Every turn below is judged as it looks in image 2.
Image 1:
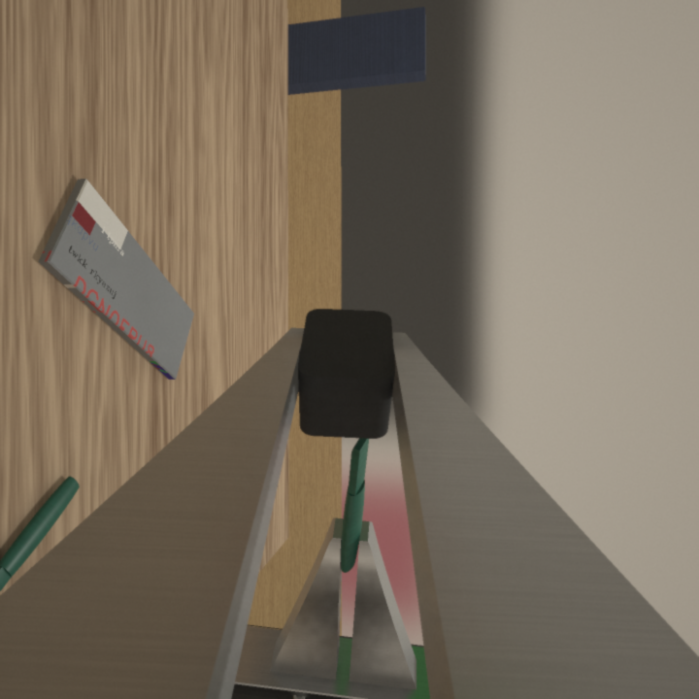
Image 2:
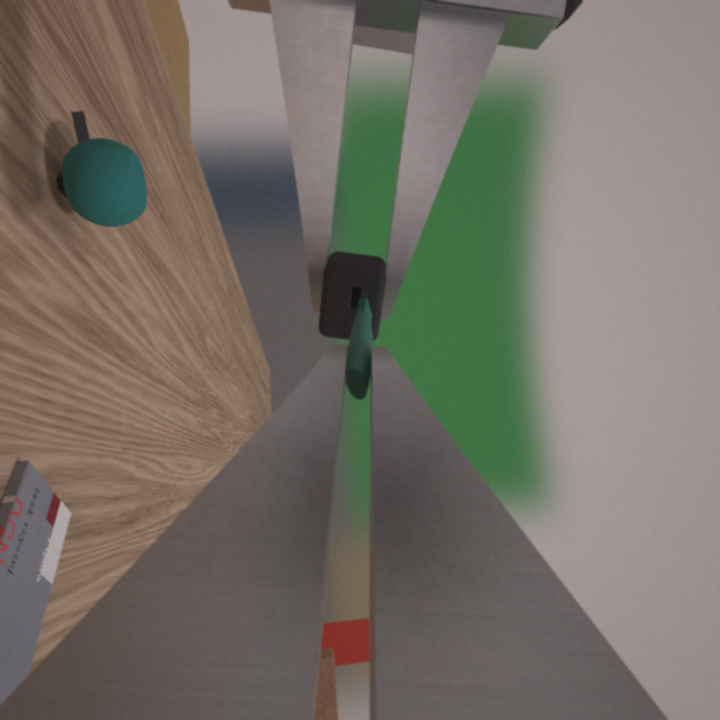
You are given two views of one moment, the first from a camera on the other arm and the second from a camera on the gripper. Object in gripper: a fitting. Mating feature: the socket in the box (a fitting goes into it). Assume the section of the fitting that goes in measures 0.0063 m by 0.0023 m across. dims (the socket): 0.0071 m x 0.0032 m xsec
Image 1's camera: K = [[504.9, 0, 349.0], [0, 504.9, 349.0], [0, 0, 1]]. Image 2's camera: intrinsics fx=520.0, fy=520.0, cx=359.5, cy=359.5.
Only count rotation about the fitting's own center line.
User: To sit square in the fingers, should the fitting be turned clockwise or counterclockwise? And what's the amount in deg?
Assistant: clockwise, 19.5 deg
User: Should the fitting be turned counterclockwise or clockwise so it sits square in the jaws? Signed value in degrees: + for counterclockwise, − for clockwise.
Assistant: -19.5
